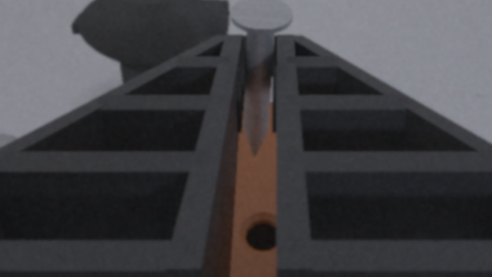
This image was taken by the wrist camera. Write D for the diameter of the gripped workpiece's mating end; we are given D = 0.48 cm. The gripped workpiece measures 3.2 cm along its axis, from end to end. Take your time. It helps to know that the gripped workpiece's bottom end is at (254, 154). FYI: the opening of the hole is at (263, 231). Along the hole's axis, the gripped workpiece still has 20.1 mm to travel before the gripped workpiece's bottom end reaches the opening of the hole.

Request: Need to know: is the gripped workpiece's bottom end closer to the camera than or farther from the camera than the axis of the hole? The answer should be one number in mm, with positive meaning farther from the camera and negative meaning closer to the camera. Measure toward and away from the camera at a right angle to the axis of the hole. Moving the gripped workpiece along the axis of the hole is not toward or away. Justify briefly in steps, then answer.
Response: Leading end at (254, 154), hole at (263, 231)
Gap along the axis ≈ 20.1 mm
Pushed straight in, it lands at (256, 225)
Its miss has a component of 6.3 px farther from the camera
Scale that way ≈ 4.06 px/mm
Offset = 6.3 / 4.06 = 1.6 mm
Answer: 1.6
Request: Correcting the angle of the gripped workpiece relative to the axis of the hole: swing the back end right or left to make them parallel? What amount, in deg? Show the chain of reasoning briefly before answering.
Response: Leading end at (254, 154)
30 mm back along its center line: (261, 24)
If it were straight, that would be at (251, 24)
The difference has a component of 9.6 px right
At about 5.9 px/mm, that's 9.6 / 5.9 = 1.6 mm
Its back end leans asin(1.6 / 30) = 3° that way, so its leading end points left
Answer: 3° left
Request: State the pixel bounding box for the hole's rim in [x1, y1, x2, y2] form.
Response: [245, 216, 281, 247]
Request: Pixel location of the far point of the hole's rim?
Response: (262, 216)
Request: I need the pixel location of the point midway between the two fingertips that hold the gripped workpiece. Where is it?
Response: (259, 50)
